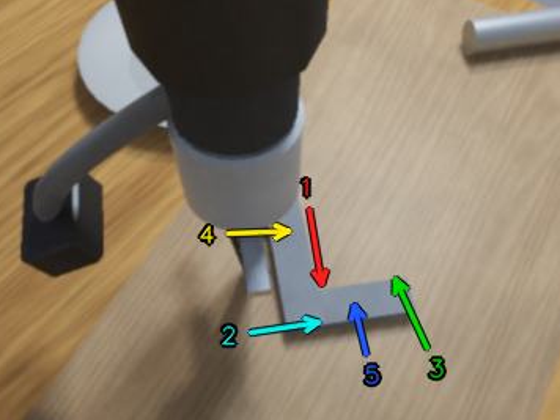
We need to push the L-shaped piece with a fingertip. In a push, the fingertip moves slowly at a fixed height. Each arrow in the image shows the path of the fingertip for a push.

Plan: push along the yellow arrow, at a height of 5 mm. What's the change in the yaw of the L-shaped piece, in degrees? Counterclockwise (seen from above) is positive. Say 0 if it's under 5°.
-13
